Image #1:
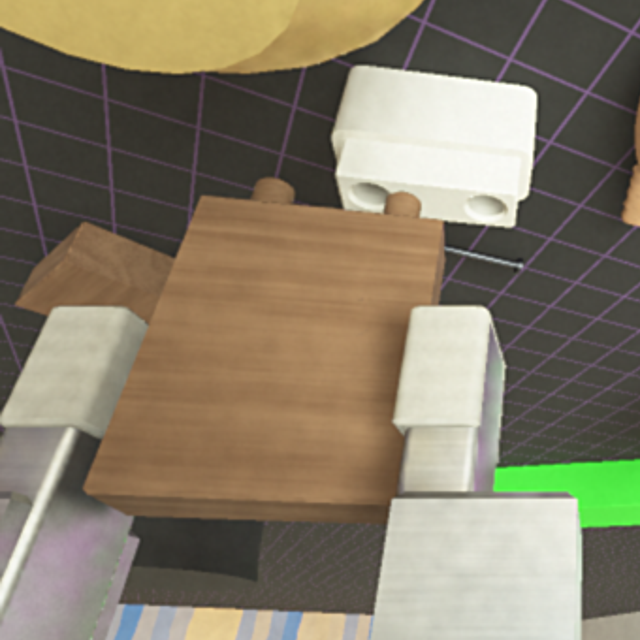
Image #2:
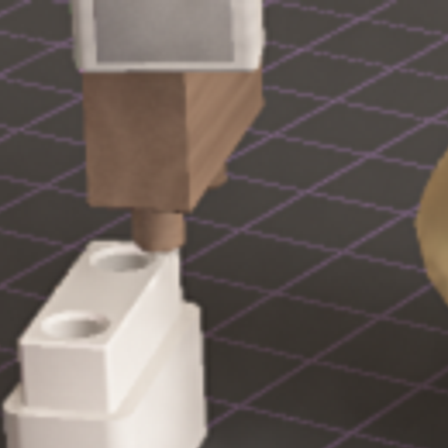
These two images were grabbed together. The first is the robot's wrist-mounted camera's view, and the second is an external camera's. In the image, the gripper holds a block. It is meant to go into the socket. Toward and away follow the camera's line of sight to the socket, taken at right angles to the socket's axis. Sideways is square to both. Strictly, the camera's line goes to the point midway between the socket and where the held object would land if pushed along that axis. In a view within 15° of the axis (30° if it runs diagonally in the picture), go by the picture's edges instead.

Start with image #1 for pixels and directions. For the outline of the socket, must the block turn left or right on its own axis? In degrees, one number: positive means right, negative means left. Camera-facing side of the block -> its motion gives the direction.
0

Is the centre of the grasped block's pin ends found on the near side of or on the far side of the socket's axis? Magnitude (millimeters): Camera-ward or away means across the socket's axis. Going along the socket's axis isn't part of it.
near side, 3.4 mm

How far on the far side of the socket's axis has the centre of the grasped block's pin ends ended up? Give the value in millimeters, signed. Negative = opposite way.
-3.4

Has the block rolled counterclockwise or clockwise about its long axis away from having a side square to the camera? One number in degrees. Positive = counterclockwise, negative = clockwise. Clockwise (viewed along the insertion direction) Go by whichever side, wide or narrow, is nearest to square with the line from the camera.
16

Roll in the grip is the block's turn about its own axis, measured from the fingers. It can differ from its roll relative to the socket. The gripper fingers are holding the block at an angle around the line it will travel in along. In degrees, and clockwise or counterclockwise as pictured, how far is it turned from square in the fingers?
10 degrees, clockwise

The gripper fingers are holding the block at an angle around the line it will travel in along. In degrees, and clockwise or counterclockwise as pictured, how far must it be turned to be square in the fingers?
10 degrees, counterclockwise

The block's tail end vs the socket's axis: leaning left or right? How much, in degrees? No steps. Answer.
0°
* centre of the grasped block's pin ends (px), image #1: (341, 193)
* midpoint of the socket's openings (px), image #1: (429, 202)
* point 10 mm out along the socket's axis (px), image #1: (420, 252)
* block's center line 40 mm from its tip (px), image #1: (274, 449)
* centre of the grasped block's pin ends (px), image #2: (180, 214)
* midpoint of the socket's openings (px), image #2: (99, 291)
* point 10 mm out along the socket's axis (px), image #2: (94, 204)
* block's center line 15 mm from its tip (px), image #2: (175, 84)
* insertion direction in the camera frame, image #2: [-0.01, 0.87, 0.49]
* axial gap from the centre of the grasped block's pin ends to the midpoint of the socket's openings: 4.4 mm
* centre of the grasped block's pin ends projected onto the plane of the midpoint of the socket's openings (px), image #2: (182, 252)
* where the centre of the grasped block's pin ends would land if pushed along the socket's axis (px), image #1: (347, 171)

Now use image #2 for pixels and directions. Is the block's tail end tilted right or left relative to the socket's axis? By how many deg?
right, 1°

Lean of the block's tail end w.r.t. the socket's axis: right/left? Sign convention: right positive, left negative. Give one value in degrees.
1
